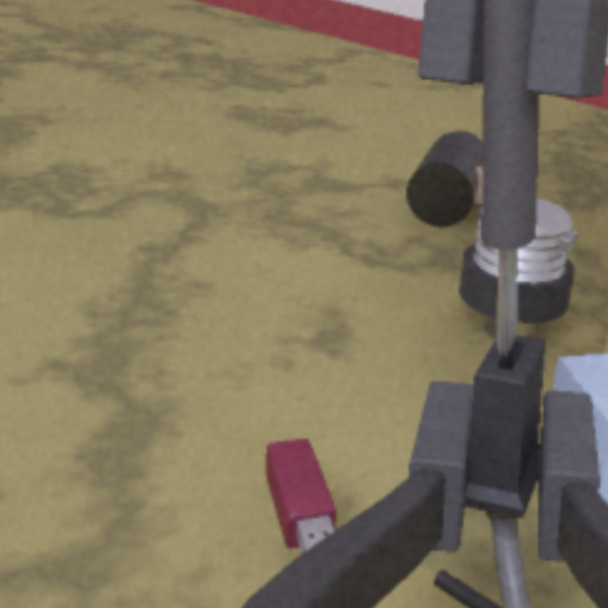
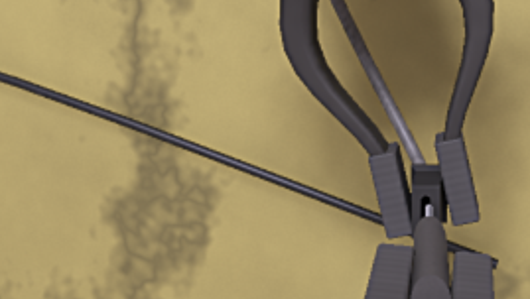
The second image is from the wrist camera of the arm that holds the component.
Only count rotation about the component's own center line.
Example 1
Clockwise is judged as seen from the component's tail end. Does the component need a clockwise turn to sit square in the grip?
yes
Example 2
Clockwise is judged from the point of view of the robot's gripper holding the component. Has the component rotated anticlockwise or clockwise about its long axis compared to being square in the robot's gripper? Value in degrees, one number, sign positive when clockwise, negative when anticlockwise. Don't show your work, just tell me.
-9
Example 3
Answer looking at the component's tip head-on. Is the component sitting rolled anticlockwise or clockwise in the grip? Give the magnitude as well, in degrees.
9° clockwise
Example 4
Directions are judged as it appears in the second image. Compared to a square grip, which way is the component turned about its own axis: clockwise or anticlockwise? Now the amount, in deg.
9° anticlockwise
